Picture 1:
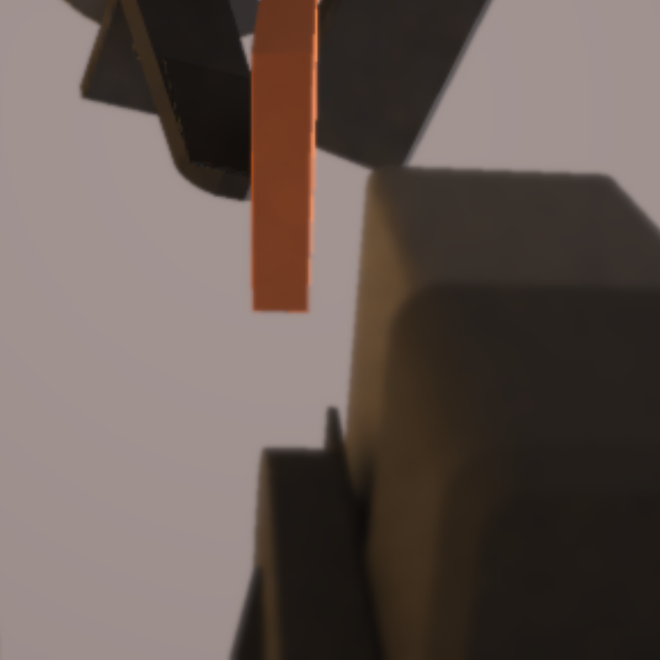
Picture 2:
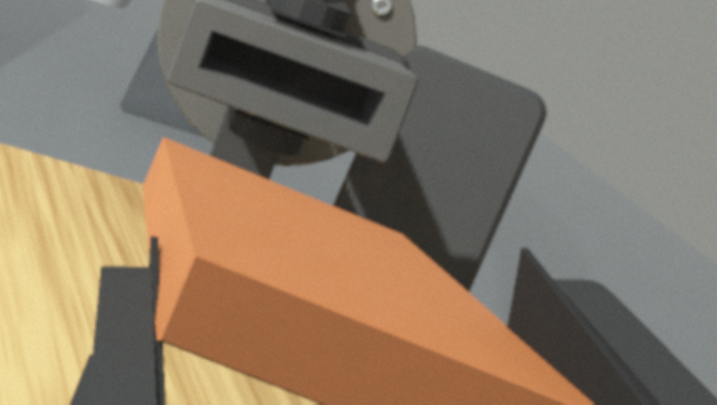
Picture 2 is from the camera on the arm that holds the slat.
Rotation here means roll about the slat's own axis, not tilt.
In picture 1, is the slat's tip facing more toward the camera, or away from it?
toward
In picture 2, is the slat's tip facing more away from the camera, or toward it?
away
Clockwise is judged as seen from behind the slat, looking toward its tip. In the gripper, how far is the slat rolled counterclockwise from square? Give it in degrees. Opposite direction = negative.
-20.0
